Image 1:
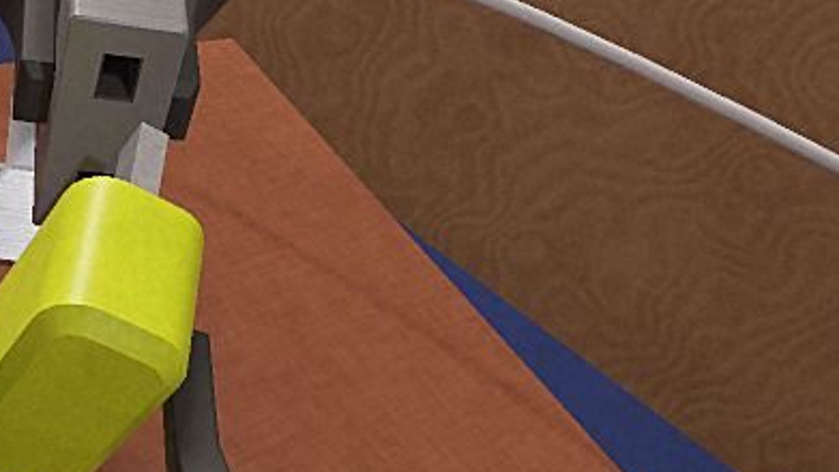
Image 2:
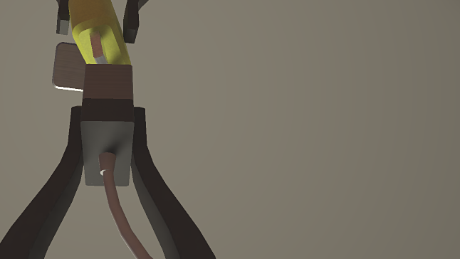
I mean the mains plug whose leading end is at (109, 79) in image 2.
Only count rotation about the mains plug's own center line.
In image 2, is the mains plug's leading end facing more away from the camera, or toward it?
Toward

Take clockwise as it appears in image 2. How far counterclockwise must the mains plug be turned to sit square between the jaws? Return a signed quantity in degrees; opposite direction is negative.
-26

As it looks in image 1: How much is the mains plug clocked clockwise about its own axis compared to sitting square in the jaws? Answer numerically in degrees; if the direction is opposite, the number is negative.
26

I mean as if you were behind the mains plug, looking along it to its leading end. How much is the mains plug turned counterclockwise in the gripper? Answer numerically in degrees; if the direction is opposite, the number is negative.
-26

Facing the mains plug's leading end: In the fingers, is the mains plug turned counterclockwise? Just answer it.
Yes
